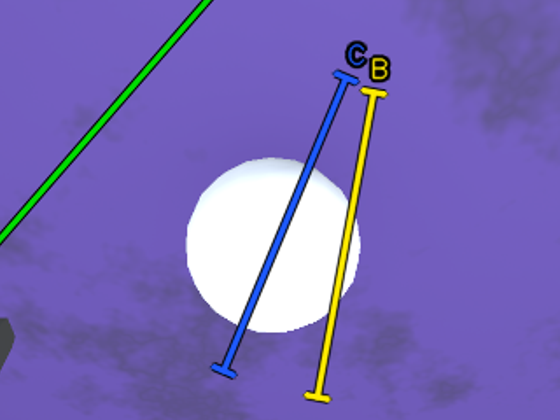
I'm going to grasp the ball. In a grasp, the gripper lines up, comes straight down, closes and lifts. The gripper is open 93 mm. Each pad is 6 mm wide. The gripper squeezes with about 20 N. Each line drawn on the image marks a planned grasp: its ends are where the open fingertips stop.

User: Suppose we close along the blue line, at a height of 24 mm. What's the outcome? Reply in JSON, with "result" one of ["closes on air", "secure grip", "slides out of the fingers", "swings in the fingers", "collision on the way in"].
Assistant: {"result": "secure grip"}
